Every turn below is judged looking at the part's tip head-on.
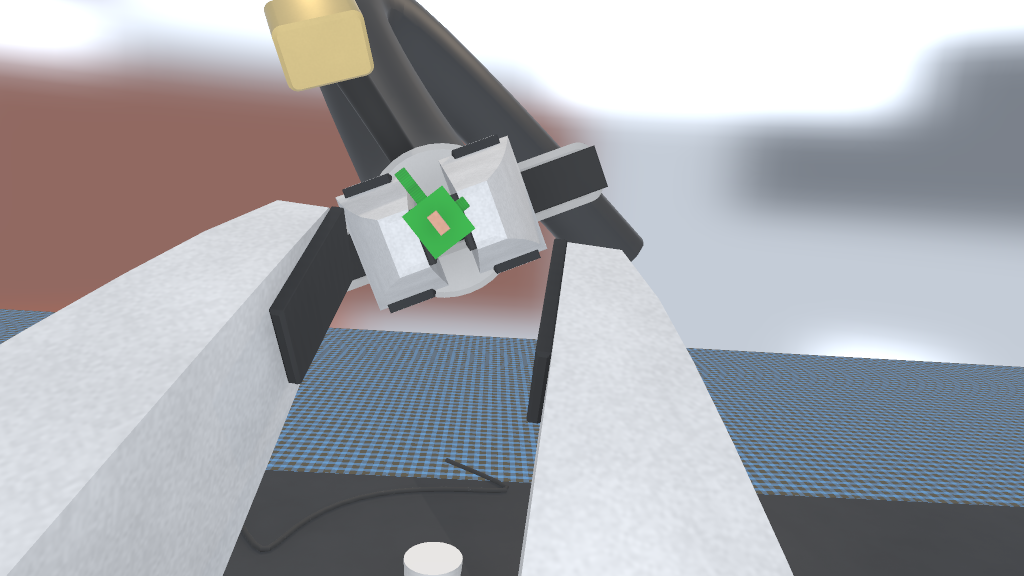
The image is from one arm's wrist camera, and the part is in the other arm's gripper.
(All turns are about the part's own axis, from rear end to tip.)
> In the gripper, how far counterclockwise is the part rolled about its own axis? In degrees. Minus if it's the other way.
+18
